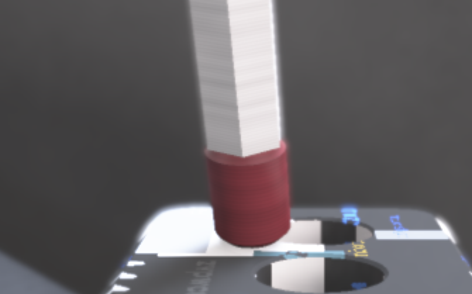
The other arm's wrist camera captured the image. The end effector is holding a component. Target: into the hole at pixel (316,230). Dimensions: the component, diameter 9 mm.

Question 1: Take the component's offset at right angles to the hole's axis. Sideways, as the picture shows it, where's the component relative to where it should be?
Too far left
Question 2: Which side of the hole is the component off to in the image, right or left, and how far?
Left, 7.7 mm
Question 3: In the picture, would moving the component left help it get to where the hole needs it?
No
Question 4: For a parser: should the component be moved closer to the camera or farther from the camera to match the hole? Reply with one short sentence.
It should be moved farther from the camera.
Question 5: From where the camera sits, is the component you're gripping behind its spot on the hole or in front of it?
In front
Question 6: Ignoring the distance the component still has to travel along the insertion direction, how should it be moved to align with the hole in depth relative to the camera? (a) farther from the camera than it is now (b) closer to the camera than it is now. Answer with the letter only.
a
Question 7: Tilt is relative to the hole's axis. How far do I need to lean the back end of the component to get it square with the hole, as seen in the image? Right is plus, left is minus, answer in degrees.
3°
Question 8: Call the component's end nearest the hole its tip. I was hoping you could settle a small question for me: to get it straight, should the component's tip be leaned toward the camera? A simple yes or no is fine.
Yes
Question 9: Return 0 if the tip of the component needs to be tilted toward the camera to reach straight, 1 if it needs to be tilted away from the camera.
0
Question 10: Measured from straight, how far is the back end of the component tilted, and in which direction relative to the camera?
15°, toward the camera
